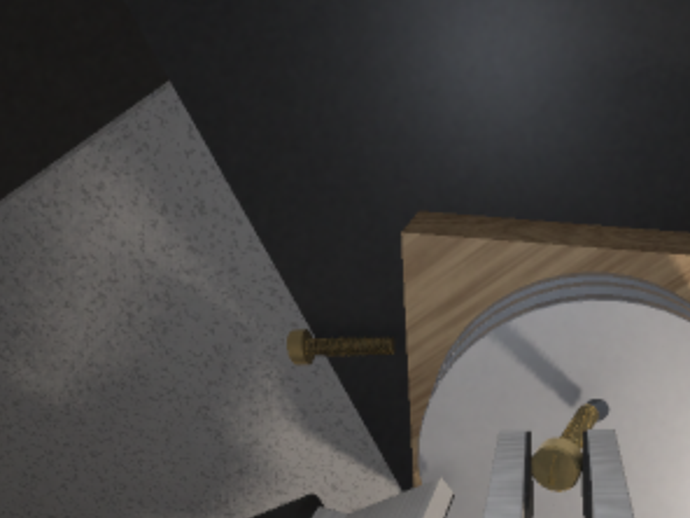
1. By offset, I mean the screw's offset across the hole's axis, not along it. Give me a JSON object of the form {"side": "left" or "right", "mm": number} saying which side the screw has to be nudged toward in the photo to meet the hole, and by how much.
{"side": "right", "mm": 3.0}
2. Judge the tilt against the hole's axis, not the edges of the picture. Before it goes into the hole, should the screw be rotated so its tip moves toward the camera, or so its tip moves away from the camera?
It should be rotated so its tip moves toward the camera.
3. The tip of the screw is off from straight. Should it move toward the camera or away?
toward
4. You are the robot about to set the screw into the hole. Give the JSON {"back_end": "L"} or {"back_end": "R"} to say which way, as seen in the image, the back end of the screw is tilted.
{"back_end": "L"}
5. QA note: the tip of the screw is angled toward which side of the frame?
Right
